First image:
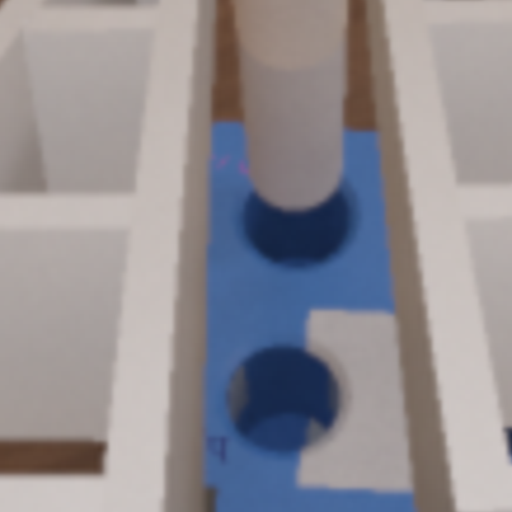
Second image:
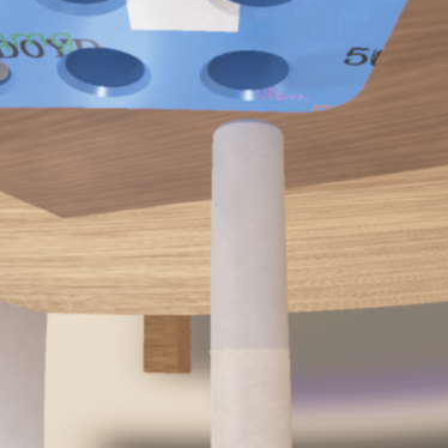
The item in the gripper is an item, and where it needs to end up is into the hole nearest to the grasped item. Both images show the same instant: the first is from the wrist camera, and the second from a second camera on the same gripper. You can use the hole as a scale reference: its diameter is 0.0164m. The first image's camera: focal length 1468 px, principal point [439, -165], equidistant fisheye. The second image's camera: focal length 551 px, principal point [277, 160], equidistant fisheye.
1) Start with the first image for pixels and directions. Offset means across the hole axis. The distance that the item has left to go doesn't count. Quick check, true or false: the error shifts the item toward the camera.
False

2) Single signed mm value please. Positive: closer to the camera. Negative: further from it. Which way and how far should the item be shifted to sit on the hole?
1.7
